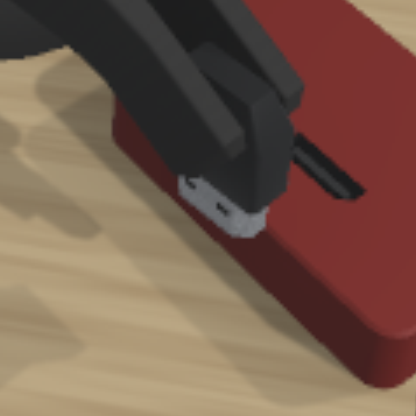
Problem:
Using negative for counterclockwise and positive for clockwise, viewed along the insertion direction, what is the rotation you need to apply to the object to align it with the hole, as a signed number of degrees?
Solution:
+4°
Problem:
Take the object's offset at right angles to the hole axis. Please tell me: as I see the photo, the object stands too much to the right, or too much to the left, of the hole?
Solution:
Too much to the left
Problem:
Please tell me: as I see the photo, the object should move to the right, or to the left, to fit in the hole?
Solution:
To the right
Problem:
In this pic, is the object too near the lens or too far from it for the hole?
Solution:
Too near
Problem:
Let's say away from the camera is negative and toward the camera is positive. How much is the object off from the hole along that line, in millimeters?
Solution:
+16.4 mm
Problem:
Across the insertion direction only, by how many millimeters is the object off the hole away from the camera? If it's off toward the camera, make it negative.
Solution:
-16.4 mm
